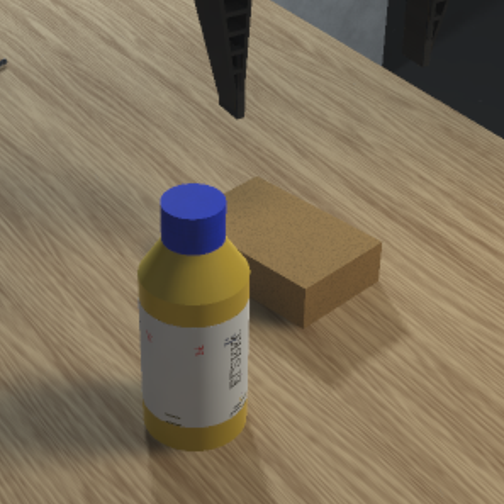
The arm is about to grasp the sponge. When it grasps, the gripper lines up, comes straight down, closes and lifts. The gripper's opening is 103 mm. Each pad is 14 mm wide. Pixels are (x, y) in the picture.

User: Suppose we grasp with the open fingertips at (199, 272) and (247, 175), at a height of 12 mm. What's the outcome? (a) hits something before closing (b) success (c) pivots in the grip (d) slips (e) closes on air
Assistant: d
